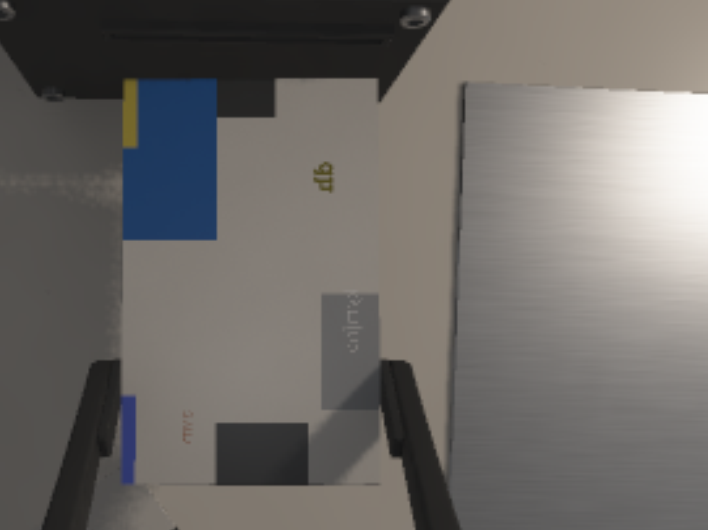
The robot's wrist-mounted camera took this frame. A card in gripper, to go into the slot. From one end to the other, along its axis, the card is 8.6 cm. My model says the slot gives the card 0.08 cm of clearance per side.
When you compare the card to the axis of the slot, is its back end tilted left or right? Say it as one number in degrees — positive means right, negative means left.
0
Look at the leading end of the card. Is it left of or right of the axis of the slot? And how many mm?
Right, 1 mm
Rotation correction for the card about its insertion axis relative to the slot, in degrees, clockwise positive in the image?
+3
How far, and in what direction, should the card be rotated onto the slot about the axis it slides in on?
3 degrees clockwise
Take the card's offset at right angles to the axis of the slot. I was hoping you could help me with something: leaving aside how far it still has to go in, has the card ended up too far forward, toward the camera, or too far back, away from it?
back
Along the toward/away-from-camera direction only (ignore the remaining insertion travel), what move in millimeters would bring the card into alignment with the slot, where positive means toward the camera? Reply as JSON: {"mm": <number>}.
{"mm": 6}
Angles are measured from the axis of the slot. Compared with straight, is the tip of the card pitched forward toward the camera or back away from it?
The tip is pitched back away from the camera.
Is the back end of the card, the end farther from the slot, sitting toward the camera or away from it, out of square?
Toward the camera
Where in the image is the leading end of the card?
[250, 79]
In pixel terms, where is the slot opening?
[247, 39]
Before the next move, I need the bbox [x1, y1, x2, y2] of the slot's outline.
[110, 34, 383, 44]
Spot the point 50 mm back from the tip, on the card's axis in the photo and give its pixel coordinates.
[250, 313]
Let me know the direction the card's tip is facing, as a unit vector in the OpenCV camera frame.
[0.00, -1.00, 0.04]
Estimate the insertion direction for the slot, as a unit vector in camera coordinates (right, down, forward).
[0.00, -1.00, -0.01]
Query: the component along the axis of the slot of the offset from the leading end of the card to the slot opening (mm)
6 mm
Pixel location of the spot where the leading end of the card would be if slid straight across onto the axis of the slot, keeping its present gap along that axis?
[247, 68]
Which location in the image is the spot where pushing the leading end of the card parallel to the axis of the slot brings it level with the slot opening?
[250, 51]
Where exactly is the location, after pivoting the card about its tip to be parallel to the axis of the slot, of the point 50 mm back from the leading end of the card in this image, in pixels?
[249, 313]
